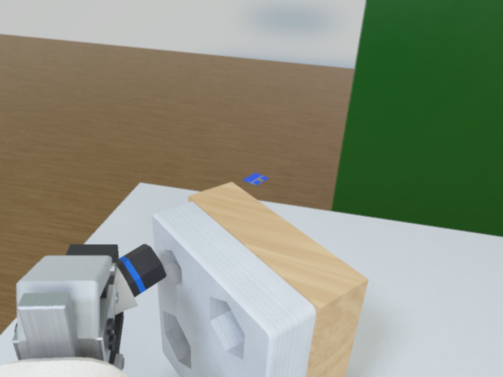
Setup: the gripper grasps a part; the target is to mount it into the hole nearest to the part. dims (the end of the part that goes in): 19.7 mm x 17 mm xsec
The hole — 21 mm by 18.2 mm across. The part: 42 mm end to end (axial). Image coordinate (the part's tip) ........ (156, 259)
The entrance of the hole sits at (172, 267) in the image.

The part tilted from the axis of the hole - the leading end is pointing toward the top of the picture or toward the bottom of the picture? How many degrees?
10.8 degrees up
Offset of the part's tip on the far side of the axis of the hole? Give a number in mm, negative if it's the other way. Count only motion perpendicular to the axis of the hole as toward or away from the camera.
-4.2
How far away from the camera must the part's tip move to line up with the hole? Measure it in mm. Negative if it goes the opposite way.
4.2
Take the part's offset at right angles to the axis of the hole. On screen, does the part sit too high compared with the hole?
Yes
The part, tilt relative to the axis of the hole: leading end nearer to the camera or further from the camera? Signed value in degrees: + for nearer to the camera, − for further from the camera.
9.5
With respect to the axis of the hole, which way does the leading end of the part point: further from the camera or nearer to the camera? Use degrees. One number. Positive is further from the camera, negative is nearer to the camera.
-9.5
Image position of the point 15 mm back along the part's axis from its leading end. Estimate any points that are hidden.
(128, 276)
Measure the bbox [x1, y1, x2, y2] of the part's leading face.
[146, 244, 166, 274]
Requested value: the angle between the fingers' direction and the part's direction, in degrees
59.6
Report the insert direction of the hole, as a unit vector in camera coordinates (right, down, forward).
[0.79, -0.27, 0.54]
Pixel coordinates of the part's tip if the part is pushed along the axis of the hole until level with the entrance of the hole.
(170, 253)
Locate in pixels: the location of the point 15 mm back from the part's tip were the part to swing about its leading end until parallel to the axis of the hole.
(126, 271)
